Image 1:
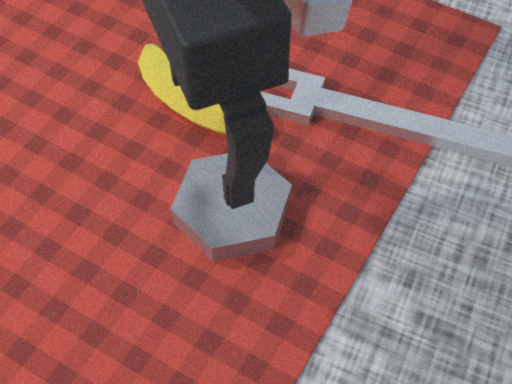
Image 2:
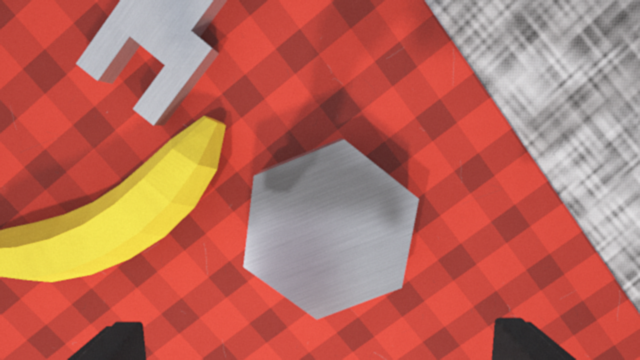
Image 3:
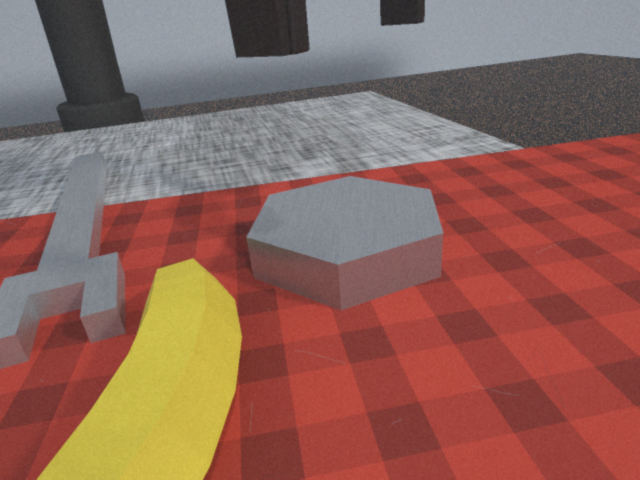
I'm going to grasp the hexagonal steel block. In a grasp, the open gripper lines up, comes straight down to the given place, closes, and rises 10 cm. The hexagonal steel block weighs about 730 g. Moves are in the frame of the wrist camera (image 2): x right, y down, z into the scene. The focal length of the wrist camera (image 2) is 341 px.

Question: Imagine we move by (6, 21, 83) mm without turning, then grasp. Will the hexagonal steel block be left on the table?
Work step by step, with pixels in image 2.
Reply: Open fingertips: (241, 310) and (422, 308)
Their height above the table: 9 mm
Way in: clear.
The fingers overlap it by 10 mm from their tips.
They meet a corner or a slope.
That's too steep for friction to hold.
Answer: Yes
